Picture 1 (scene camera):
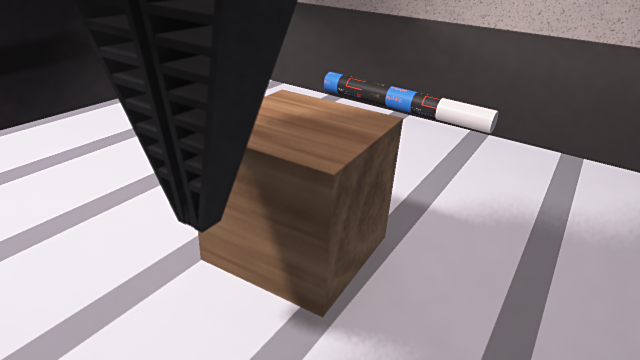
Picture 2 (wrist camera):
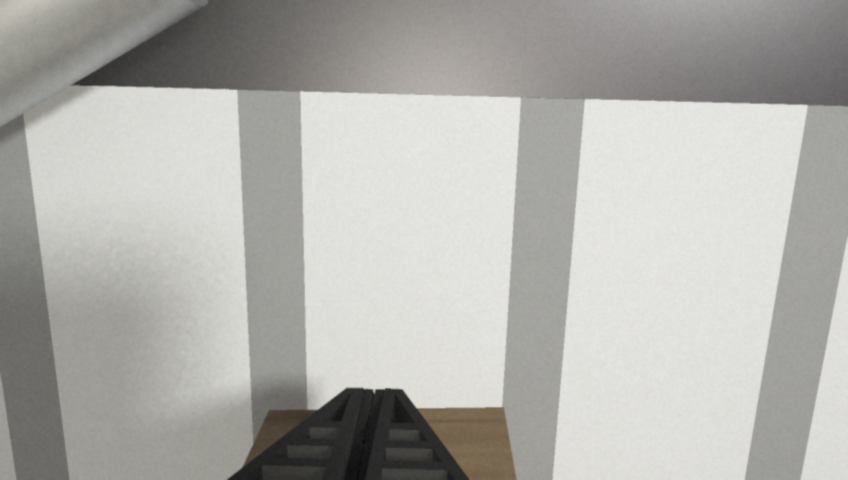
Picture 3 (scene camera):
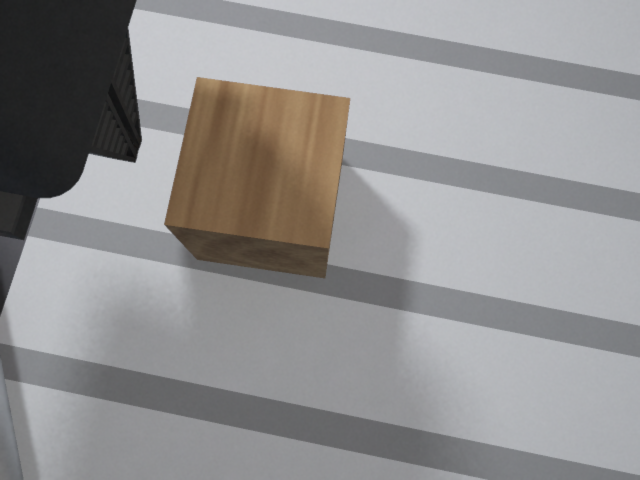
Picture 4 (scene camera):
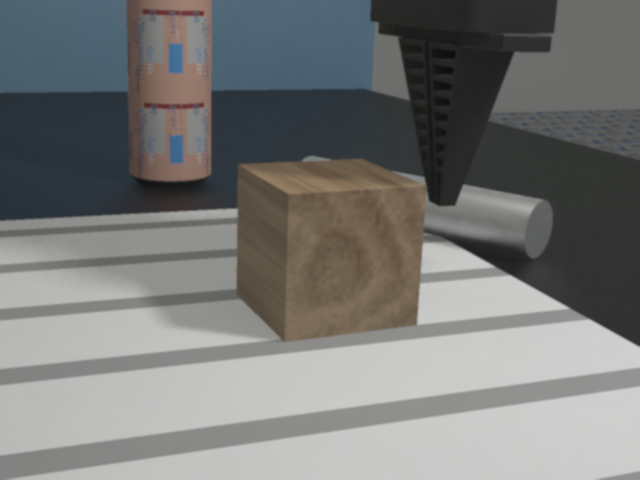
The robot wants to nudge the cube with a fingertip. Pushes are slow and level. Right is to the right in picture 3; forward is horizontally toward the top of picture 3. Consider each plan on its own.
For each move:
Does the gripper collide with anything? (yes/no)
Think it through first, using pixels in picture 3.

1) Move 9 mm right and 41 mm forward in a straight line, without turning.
Path of the gripper's tip: (129, 149) to (161, 52)
Height above the table: 42 mm to 42 mm
Nothing is in the way.
Answer: no

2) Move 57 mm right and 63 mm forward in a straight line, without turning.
Path of the gripper's tip: (129, 149) to (283, 5)
Height above the table: 42 mm to 42 mm
After 33 mm, a finger hits the cube at (197, 77).
Answer: yes
